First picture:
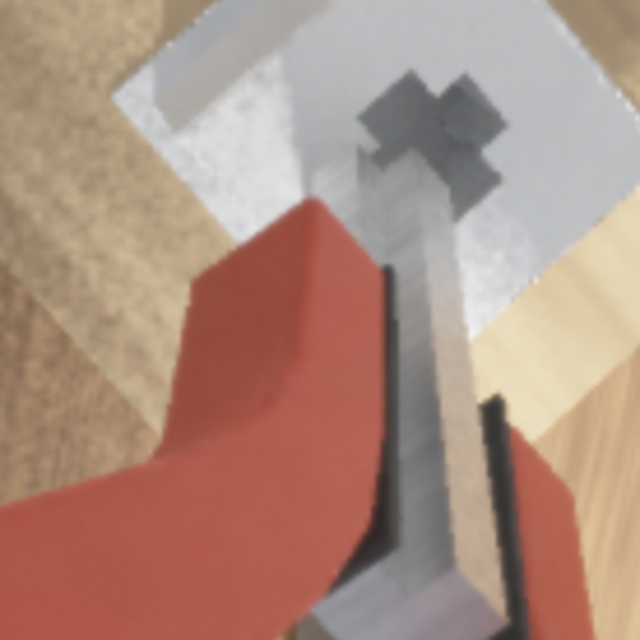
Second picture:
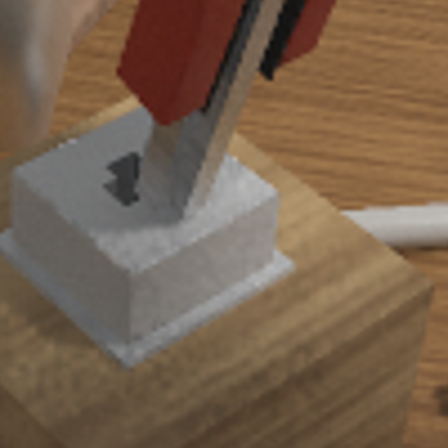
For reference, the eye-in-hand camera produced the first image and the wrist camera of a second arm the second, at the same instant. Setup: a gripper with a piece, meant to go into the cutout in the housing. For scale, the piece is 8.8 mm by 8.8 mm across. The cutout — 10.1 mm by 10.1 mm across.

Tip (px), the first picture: [377, 208]
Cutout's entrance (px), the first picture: [430, 148]
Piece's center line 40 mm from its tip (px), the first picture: [396, 554]
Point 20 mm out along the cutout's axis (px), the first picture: [518, 222]
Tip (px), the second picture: [171, 187]
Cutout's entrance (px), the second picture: [144, 179]
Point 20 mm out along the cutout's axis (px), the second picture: [149, 51]
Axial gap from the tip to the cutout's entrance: 2.6 mm
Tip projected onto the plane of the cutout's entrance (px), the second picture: [170, 203]
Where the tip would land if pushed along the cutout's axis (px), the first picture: [368, 198]

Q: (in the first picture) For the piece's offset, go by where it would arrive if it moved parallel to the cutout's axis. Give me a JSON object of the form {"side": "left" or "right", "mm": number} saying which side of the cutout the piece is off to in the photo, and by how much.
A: {"side": "left", "mm": 4.2}

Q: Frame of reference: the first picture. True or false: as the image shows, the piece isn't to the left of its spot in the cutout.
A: False

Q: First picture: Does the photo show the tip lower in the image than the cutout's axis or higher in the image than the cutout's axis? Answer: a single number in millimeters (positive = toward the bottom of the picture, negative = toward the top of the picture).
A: +3.1

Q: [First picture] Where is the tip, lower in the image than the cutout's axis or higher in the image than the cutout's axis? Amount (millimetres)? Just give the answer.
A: Lower, 3.1 mm

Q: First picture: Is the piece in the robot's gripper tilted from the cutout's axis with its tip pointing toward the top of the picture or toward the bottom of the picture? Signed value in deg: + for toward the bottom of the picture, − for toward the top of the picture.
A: -10

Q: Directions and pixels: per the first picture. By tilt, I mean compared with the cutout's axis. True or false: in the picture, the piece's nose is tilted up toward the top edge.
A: True

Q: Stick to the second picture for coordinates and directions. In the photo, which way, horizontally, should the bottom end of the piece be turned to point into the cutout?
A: Right

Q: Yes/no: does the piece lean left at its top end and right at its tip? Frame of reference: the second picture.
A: no
